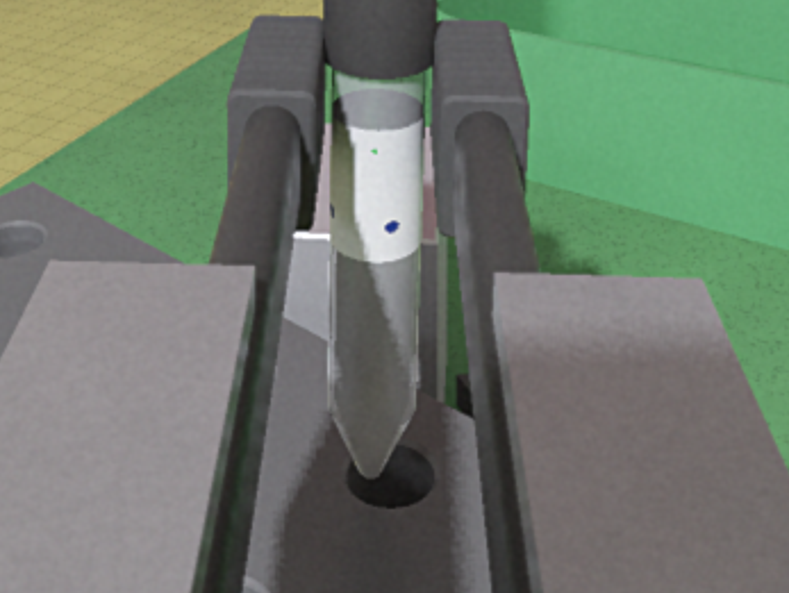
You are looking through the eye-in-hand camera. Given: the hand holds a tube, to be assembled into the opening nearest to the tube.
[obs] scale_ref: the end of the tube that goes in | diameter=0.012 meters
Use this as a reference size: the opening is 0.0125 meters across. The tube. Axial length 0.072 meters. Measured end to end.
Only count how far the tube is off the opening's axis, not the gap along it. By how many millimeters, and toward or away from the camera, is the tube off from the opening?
3.8 mm toward the camera.

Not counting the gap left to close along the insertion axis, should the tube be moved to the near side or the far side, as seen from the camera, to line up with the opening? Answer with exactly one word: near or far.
far

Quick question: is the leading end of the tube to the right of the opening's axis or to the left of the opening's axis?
left

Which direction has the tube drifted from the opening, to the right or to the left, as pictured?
It has drifted to the left.

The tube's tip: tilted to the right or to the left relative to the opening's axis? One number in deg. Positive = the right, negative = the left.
-2

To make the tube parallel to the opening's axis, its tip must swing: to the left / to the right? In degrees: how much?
right, 2°

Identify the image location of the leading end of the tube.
(370, 469)

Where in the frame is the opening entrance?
(390, 471)

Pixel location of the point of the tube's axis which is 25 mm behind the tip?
(373, 306)

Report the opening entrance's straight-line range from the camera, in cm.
18.4 cm

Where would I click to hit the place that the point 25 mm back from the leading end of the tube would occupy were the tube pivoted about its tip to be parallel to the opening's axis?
(368, 302)

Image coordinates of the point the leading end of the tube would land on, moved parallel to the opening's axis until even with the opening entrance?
(370, 491)

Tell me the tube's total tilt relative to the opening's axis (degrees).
3°
